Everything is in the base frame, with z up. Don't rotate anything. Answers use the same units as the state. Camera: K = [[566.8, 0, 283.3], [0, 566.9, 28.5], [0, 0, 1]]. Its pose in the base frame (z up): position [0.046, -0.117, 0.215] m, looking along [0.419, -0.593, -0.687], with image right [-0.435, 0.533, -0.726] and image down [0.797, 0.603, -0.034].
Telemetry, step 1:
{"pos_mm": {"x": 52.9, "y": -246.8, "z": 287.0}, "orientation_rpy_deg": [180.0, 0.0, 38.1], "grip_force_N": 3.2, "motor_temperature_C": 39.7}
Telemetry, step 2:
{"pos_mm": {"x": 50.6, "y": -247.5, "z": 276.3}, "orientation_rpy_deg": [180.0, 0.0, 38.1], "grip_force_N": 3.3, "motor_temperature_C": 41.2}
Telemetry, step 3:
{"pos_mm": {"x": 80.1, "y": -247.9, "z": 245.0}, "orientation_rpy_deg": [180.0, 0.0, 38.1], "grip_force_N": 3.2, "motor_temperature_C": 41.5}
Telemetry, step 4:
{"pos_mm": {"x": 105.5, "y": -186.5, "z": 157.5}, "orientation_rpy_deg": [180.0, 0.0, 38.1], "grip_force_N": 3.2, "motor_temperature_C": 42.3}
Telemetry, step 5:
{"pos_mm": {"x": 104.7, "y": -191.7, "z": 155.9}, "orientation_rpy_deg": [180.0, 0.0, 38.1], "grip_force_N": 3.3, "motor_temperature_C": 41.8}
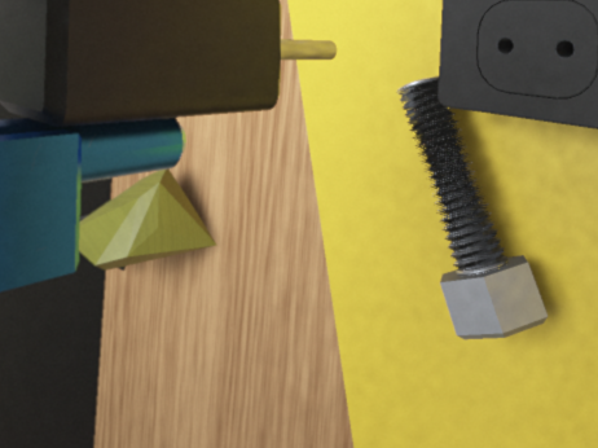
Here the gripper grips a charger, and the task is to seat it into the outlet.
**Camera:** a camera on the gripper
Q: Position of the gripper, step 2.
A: {"x": 50.6, "y": -247.5, "z": 276.3}
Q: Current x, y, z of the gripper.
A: {"x": 104.7, "y": -191.7, "z": 155.9}
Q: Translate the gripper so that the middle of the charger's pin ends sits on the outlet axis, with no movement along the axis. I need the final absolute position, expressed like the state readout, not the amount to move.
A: {"x": 92.8, "y": -179.4, "z": 155.9}
